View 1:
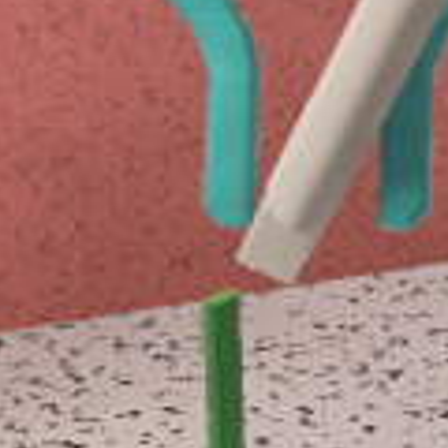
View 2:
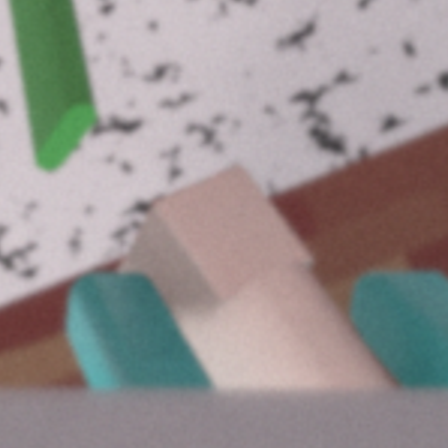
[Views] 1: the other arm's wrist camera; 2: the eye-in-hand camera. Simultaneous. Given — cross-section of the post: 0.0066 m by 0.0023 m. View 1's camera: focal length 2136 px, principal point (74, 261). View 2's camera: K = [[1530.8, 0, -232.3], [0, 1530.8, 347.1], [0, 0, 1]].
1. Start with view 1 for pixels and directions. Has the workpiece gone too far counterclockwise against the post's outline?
Yes

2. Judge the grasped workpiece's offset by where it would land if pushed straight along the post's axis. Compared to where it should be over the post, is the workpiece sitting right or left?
right

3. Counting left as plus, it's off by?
-6 mm

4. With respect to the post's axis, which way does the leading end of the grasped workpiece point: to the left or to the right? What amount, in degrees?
24 deg left

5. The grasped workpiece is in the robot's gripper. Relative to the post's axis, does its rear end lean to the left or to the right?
right

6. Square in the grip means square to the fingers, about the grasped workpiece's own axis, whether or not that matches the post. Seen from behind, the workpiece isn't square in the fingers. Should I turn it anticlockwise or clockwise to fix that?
anticlockwise

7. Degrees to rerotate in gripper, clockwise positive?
-4°

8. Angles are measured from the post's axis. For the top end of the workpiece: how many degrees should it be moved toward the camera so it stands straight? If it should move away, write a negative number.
-20°

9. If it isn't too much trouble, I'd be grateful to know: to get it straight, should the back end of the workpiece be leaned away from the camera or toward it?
Away

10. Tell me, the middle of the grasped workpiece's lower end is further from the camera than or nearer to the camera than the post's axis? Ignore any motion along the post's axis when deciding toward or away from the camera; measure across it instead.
nearer
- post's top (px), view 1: (221, 297)
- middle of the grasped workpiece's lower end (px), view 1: (273, 250)
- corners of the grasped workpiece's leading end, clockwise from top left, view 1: (255, 213), (311, 240), (292, 289), (234, 261)
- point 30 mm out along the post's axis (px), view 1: (211, 48)
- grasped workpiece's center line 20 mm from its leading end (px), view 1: (343, 114)
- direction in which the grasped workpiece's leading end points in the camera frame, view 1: [-0.34, 0.75, 0.56]
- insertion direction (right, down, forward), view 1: [0.05, 0.96, 0.27]
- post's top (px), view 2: (65, 138)
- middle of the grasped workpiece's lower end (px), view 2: (172, 225)
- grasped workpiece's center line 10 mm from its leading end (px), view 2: (254, 342)
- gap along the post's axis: 6 mm
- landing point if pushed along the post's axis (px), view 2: (156, 161)
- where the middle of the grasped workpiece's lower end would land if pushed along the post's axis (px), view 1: (275, 303)

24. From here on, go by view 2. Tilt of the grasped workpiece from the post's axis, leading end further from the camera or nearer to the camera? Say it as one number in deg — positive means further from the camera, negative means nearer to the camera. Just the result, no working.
-23

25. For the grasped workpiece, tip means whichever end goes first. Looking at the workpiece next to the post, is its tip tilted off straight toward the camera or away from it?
Its tip is tilted off toward the camera.
